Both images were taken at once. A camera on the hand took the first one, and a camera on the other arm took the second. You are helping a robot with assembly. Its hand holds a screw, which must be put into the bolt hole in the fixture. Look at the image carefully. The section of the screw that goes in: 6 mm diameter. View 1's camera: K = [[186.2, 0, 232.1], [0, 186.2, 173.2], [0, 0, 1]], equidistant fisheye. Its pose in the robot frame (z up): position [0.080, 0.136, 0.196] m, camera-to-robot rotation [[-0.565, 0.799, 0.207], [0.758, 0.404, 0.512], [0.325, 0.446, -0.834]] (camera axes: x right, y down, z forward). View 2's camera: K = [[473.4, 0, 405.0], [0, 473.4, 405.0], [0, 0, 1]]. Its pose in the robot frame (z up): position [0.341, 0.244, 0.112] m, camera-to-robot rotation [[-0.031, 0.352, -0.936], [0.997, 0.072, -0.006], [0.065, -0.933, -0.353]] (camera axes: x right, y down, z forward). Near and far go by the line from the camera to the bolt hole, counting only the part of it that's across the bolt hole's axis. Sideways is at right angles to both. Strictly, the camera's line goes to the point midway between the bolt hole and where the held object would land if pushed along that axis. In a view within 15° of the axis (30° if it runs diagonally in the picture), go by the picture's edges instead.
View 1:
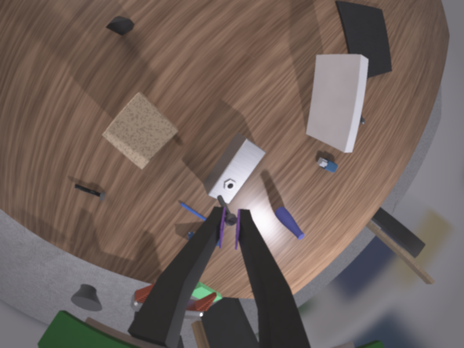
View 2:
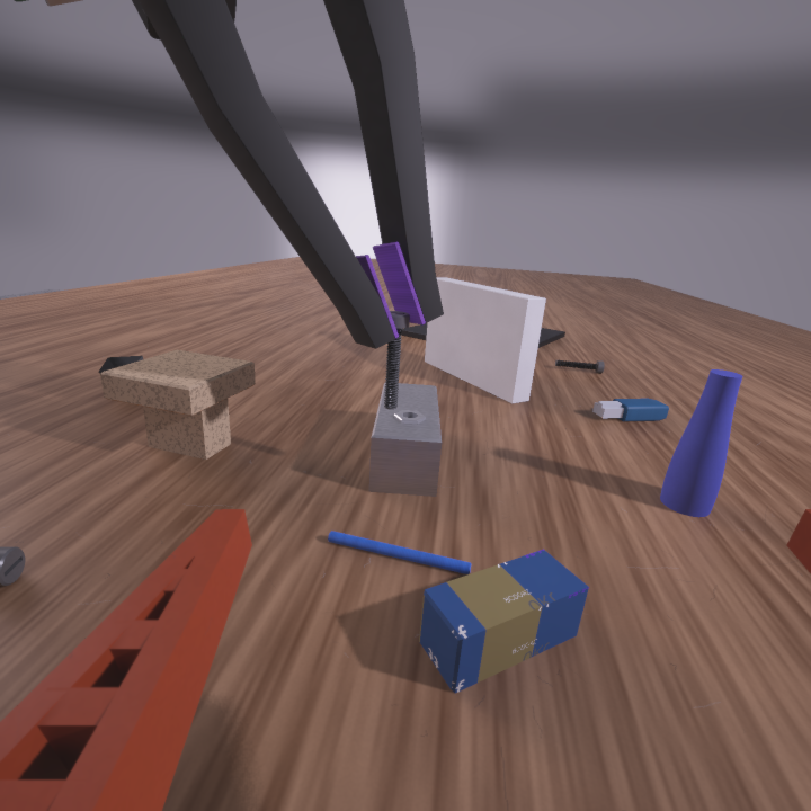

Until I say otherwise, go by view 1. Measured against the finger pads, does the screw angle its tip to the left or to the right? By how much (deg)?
left, 22°
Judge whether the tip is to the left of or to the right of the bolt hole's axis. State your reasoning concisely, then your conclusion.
Tip at (219, 197), bolt hole at (230, 186)
Gap along the axis ≈ 8.5 mm
Pushed straight in, it lands at (217, 192)
Its miss has a component of 14.7 px to the left
Scale that way ≈ 0.9 px/mm
Offset = 14.7 / 0.9 = 16.3 mm
=> left
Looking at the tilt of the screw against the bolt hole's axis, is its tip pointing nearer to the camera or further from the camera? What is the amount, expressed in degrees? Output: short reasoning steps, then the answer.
Tip at (219, 197)
30 mm back along its center line: (228, 214)
If it were straight, that would be at (228, 214)
The difference has a component of 0.0 px nearer to the camera
At about 0.77 px/mm, that's 0.0 / 0.77 = 0.0 mm
Its back end leans asin(0.0 / 30) = 0° that way
=> 0°
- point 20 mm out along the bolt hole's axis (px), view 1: (236, 195)
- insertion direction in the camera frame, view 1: [-0.33, -0.45, 0.83]
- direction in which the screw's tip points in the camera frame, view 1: [-0.33, -0.45, 0.83]
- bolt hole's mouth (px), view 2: (409, 415)
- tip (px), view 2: (390, 407)
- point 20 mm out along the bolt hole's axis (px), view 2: (413, 374)
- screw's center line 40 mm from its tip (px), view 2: (395, 315)
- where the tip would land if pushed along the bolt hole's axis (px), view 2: (389, 425)
